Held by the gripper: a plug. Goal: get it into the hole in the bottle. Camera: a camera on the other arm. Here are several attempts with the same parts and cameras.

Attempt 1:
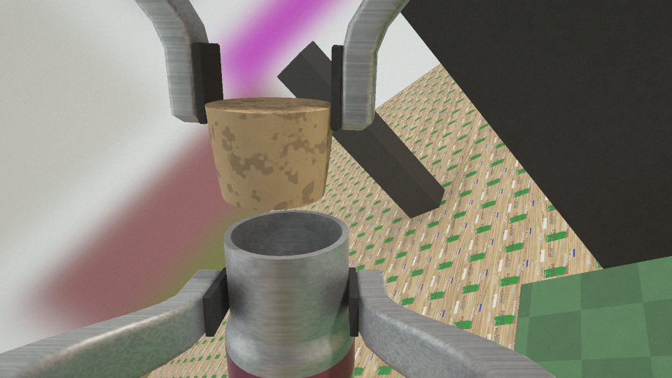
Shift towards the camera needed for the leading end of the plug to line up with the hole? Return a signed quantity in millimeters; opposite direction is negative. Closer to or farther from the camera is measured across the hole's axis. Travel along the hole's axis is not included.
-1.2
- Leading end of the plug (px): (274, 191)
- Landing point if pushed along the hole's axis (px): (276, 233)

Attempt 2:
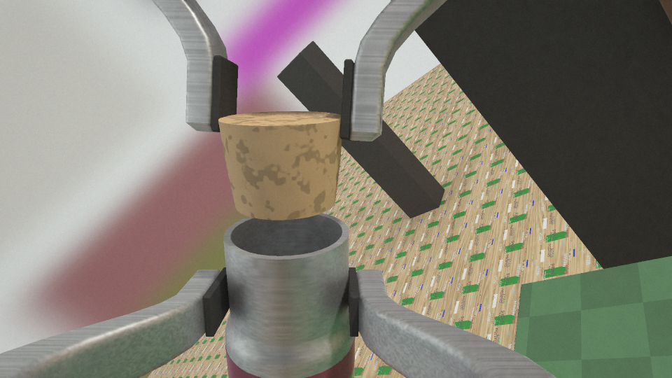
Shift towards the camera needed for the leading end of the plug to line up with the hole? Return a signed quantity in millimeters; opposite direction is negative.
0.0
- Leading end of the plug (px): (286, 202)
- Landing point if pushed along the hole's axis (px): (287, 231)

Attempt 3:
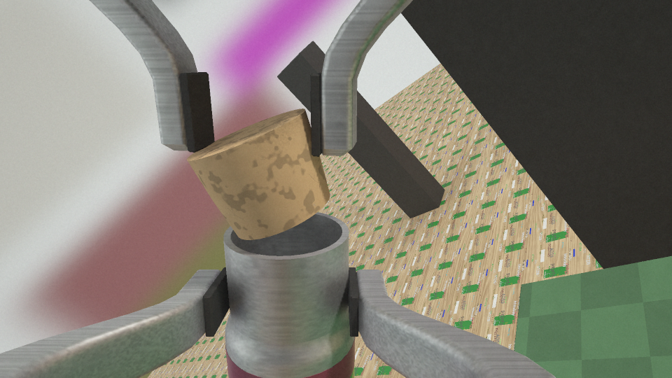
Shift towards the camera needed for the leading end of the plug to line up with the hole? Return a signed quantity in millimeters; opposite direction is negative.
-2.4
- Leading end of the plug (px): (283, 212)
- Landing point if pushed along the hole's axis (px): (284, 234)

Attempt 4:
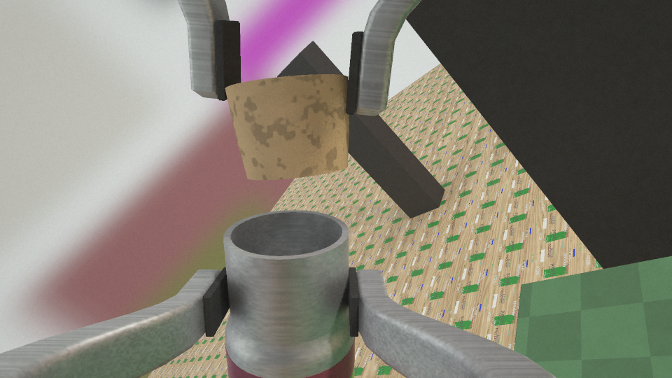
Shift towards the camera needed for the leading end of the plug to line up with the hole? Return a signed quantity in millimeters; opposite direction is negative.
0.3
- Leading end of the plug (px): (298, 171)
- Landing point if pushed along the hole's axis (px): (299, 230)

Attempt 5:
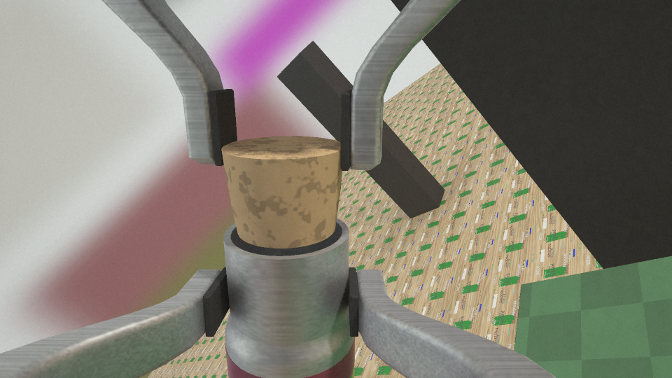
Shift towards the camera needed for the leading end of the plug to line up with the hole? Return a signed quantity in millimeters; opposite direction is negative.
0.0
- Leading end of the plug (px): (287, 227)
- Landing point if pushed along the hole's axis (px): (287, 231)

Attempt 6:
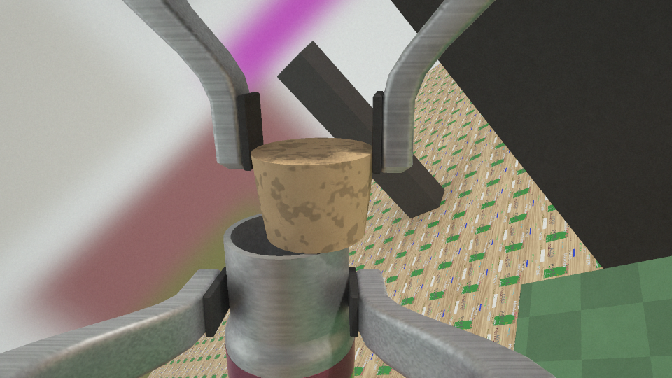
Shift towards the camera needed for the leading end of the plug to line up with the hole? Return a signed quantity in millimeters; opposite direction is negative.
-2.0
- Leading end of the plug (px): (316, 231)
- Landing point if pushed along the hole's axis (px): (316, 232)
